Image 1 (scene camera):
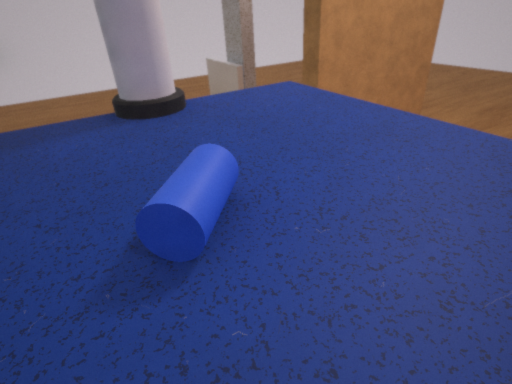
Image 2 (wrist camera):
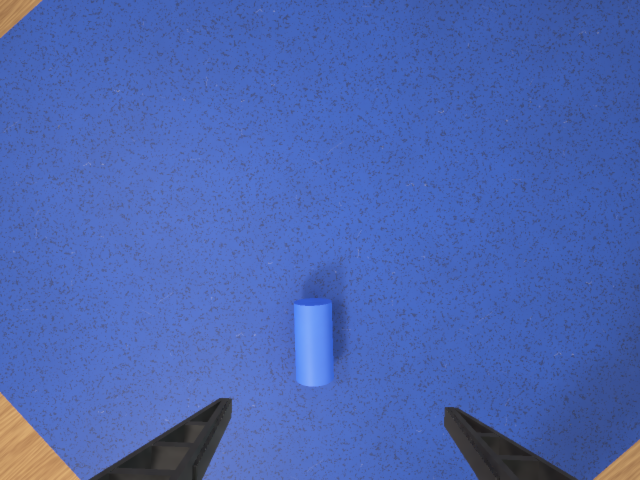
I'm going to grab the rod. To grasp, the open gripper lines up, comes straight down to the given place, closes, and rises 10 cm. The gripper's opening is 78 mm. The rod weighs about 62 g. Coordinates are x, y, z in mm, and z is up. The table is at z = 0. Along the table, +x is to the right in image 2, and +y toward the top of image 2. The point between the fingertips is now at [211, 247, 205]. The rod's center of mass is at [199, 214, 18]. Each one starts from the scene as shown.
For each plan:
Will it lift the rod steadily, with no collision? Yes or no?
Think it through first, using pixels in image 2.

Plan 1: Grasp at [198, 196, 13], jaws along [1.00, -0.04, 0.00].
Open fingertips: [271, 355] and [353, 359]
Their height above the table: 13 mm
Way in: clear.
The fingers overlap it by 22 mm from their tips.
Width at the pads: 35 mm
Once gripped, the pads press on it head-on.
Weight: about 62 g
Center of mass: [313, 339], 18 mm horizontally from the middle of where it's gripped
The pads can hold that.
Answer: Yes

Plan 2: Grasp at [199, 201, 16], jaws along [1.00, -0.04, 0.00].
Open fingertips: [271, 351] and [355, 354]
Their height above the table: 16 mm
Way in: clear.
The fingers overlap it by 19 mm from their tips.
Width at the pads: 34 mm
Once gripped, the pads press on it head-on.
Weight: about 62 g
Center of mass: [313, 339], 13 mm horizontally from the middle of where it's gripped
The pads can hold that.
Answer: Yes

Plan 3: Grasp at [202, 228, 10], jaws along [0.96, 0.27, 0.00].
Open fingertips: [277, 334] and [356, 312]
Their height above the table: 10 mm
Way in: clear.
The fingers overlap it by 25 mm from their tips.
Width at the pads: 37 mm
Once gripped, the pads press on it about 15° from head-on.
Weight: about 62 g
Center of mass: [313, 339], 13 mm horizontally from the middle of where it's gripped
The pads can hold that.
Answer: Yes

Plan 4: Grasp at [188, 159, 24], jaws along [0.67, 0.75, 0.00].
Open fingertips: [272, 433] and [329, 370]
Their height above the table: 24 mm
Way in: a finger hits the rod at [327, 370].
Answer: No

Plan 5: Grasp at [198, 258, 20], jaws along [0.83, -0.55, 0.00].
Open fingertips: [276, 269] and [347, 316]
Their height above the table: 20 mm
Way in: clear.
The fingers overlap it by 14 mm from their tips.
They only catch its edge, so the first finger pushes it aside.
Answer: No

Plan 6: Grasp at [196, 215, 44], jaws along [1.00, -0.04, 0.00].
Open fingertips: [263, 346] and [355, 350]
Their height above the table: 44 mm
Way in: clear.
Between the pads: nothing. They close 9 mm short of it.
Answer: No

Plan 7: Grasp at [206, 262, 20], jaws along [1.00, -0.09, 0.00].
Open fingertips: [278, 284] and [363, 292]
Their height above the table: 20 mm
Way in: clear.
Between the pads: nothing. They close 8 mm to the side of it.
Answer: No

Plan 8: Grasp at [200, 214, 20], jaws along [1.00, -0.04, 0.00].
Open fingertips: [271, 339] and [356, 342]
Their height above the table: 20 mm
Way in: clear.
The fingers overlap it by 15 mm from their tips.
Width at the pads: 34 mm
Once gripped, the pads press on it about 5° from head-on.
Weight: about 62 g
Center of mass: [313, 339], 1 mm horizontally from the middle of where it's gripped
The pads can hold that.
Answer: Yes
